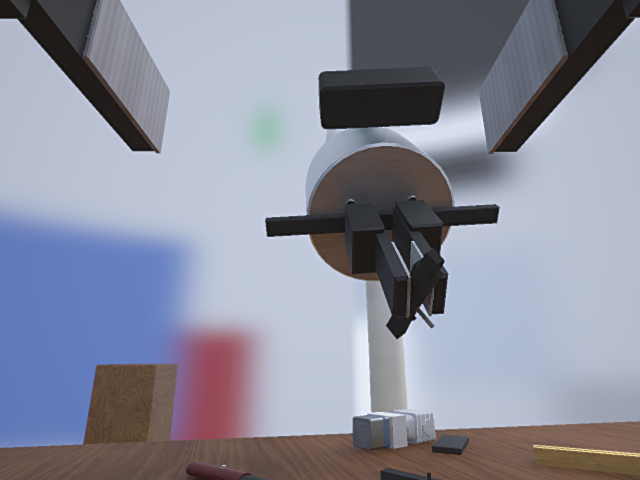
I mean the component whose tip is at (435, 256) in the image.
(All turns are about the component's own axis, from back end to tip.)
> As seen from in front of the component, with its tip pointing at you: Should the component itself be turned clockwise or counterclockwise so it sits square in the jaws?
Clockwise
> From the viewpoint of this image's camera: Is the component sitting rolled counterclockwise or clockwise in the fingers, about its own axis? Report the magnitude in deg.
31° counterclockwise
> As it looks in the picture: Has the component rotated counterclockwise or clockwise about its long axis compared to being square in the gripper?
Counterclockwise
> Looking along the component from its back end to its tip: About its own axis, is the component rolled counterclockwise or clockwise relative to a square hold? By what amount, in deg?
31° clockwise
